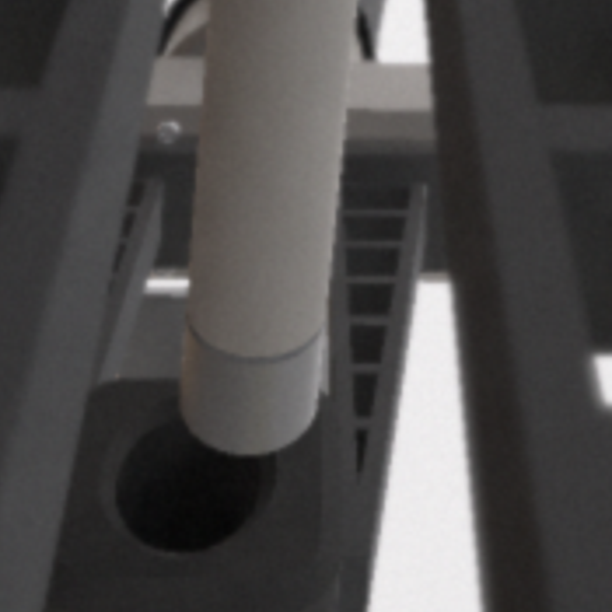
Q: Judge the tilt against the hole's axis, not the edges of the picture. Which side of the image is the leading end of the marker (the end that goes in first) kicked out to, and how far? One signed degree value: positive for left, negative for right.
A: 2.8°

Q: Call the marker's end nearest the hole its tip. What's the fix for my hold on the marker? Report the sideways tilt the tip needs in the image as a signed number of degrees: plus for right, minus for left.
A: 2.8°

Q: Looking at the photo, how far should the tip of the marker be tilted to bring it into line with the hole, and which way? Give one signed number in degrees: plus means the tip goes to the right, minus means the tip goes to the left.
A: 2.8°

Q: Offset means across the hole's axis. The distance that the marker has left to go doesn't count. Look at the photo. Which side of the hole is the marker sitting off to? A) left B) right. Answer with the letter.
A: B

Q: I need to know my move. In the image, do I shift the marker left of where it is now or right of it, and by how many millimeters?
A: Left of it, 6.6 mm

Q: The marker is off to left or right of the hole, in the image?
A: Right

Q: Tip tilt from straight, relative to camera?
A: 5.8° toward the camera.
